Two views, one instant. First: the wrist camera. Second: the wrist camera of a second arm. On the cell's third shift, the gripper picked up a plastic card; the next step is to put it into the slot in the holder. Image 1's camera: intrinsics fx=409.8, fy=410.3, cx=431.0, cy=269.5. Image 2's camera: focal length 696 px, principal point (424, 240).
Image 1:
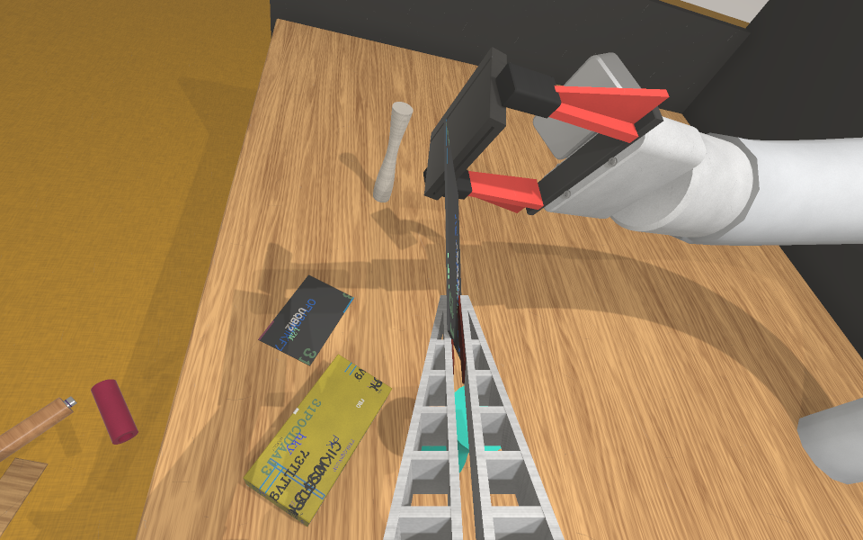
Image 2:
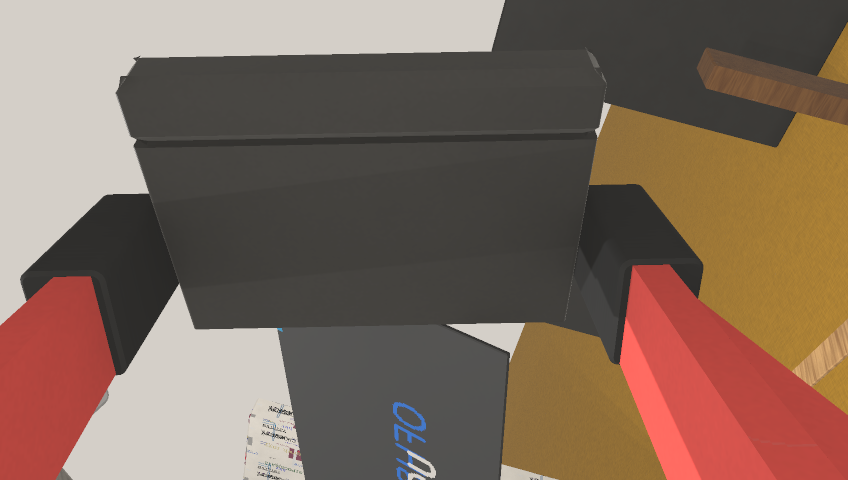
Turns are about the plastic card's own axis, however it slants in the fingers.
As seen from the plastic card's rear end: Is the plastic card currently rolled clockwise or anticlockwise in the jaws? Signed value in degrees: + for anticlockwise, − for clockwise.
9
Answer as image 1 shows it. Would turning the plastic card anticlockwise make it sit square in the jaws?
no
